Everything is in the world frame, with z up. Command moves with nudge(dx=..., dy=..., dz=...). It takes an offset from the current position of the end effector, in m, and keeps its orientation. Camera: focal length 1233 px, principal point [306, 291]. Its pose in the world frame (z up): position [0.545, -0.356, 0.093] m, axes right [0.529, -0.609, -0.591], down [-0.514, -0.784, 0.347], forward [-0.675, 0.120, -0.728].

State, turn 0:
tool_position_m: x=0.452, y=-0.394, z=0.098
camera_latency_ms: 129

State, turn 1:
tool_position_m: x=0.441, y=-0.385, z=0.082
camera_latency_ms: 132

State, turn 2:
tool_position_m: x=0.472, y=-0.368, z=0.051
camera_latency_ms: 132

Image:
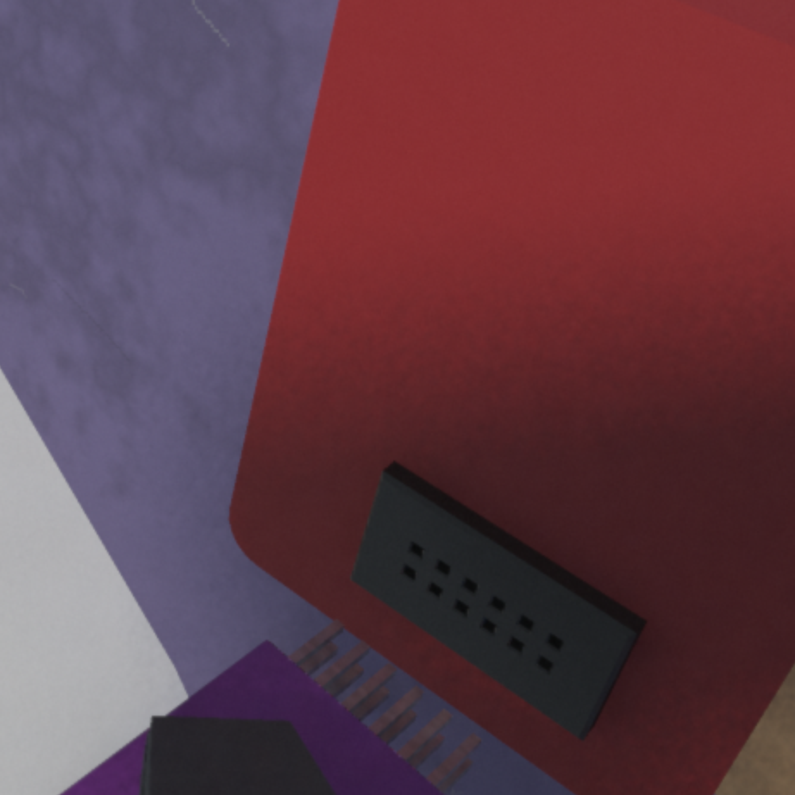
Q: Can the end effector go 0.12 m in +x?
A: nudge(dx=0.120, dy=0.000, dz=0.000)
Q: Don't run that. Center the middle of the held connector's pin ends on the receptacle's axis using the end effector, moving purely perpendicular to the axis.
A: nudge(dx=0.000, dy=0.000, dz=0.000)
